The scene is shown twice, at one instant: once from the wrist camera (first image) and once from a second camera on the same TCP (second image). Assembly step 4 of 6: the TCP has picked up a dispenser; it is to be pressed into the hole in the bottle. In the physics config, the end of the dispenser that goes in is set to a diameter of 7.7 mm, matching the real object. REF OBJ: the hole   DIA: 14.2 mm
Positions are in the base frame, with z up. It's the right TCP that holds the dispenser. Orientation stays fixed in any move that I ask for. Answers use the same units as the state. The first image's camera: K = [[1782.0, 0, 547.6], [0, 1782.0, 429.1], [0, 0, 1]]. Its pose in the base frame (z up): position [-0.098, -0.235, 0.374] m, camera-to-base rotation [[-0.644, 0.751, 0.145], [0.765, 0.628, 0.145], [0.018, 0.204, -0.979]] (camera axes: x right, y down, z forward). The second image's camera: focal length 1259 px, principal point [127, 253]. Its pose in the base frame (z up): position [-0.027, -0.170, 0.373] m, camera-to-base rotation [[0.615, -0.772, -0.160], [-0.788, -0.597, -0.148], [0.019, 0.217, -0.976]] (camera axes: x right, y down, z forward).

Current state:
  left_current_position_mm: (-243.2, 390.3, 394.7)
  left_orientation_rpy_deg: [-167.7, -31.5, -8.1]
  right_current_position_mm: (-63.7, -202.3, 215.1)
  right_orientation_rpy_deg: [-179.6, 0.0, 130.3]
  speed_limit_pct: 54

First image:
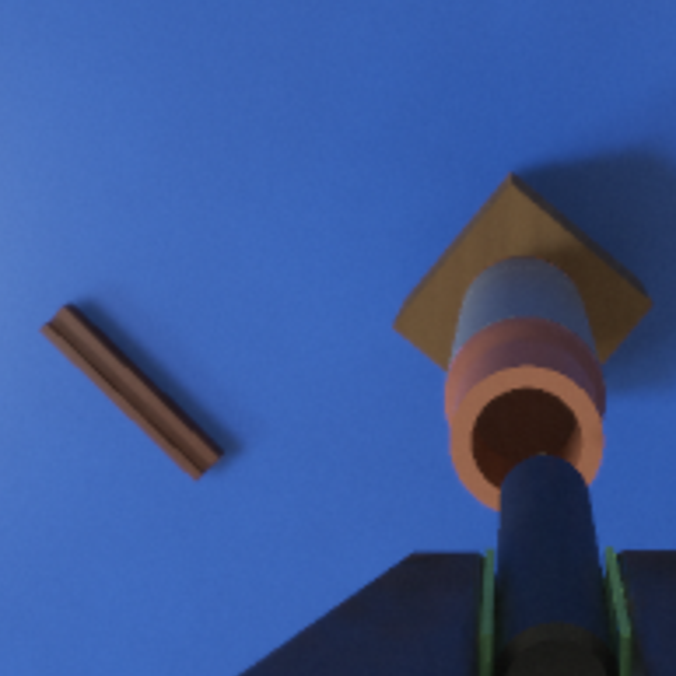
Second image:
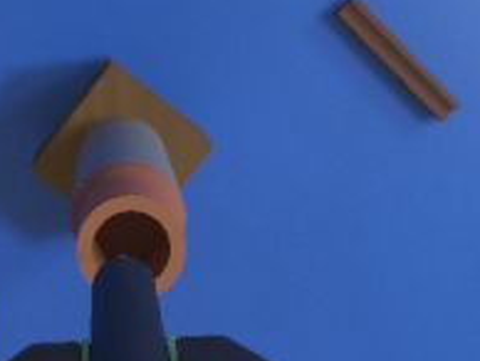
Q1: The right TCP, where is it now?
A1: (-63.7, -202.3, 215.1)
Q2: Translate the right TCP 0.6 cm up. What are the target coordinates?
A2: (-63.7, -202.3, 221.1)
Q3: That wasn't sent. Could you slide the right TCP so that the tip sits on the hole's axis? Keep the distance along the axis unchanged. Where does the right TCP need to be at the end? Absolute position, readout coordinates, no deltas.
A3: (-62.7, -203.8, 215.1)
